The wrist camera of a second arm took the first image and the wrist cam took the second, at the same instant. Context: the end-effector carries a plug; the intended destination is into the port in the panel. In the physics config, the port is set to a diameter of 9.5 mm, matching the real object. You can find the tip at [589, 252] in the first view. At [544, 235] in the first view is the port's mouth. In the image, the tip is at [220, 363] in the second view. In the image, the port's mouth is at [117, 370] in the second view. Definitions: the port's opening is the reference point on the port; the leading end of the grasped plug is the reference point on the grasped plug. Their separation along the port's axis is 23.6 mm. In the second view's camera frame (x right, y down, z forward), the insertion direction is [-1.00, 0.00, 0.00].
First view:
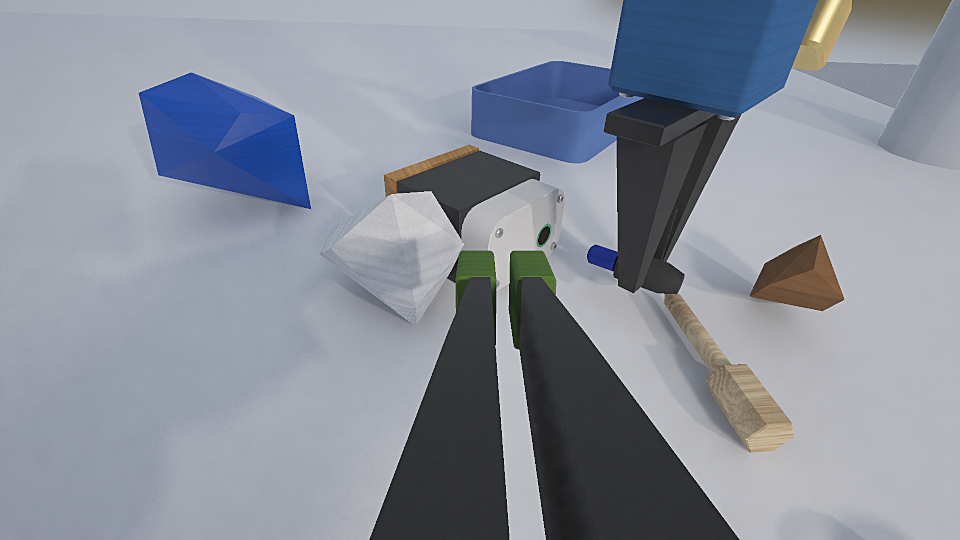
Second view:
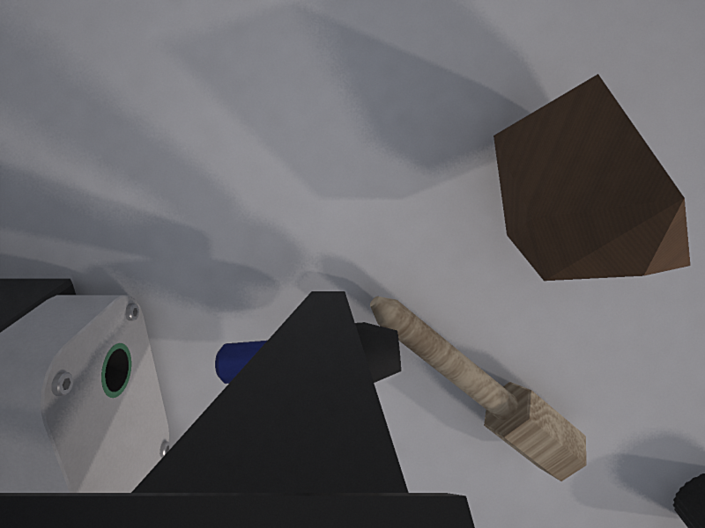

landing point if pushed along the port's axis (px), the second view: [114, 363]
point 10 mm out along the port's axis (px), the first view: [561, 243]
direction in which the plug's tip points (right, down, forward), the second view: [-0.99, 0.09, 0.07]
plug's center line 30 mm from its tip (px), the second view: [354, 353]
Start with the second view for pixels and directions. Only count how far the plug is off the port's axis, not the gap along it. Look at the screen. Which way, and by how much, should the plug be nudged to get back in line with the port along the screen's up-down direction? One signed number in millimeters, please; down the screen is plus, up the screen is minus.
+1 mm
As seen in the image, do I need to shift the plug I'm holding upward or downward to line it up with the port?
downward
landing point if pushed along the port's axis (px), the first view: [546, 233]
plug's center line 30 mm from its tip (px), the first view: [656, 276]
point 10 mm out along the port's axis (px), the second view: [161, 370]
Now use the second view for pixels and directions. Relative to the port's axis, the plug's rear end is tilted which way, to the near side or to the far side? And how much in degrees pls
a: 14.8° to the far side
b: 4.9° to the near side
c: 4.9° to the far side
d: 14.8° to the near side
b
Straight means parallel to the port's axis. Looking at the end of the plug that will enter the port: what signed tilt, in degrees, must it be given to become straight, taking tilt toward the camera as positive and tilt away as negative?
4.9°
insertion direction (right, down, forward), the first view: [-0.74, -0.41, 0.54]
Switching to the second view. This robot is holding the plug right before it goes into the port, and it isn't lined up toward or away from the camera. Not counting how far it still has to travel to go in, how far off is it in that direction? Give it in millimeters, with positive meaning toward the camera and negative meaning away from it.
+1 mm
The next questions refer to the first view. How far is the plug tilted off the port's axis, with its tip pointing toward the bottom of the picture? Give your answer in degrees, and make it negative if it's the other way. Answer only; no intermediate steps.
+4.7
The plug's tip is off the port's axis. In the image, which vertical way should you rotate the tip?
Up
